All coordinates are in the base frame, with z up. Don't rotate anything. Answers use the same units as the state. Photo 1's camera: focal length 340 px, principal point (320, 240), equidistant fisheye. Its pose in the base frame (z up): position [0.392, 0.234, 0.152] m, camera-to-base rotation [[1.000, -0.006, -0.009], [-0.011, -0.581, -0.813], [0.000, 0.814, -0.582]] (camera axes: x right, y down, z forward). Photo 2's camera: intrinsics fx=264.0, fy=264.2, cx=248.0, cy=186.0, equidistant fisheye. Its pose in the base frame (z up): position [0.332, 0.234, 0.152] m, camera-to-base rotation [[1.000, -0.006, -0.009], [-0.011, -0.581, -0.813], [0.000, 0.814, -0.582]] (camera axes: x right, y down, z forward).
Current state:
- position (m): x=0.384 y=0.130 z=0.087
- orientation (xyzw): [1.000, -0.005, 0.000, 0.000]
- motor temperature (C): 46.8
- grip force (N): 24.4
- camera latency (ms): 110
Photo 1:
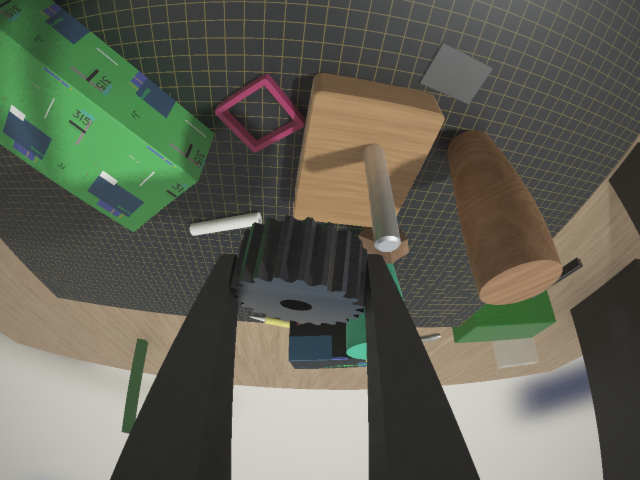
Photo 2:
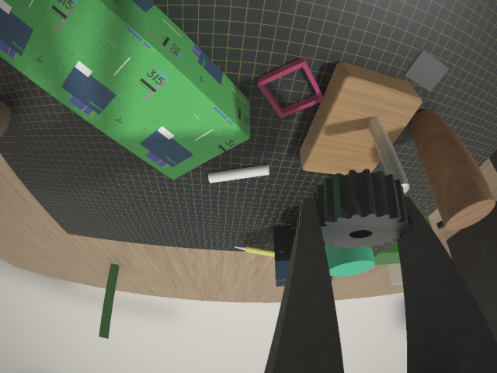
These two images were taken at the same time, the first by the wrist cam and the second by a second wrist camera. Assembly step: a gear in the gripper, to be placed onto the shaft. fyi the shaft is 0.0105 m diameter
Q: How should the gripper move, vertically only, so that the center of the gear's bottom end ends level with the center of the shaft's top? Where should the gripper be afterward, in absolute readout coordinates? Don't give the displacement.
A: x=0.384 y=0.130 z=0.081
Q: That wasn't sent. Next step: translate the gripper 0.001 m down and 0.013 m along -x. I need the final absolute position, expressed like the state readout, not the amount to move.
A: x=0.371 y=0.130 z=0.086
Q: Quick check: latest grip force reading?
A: 24.4 N
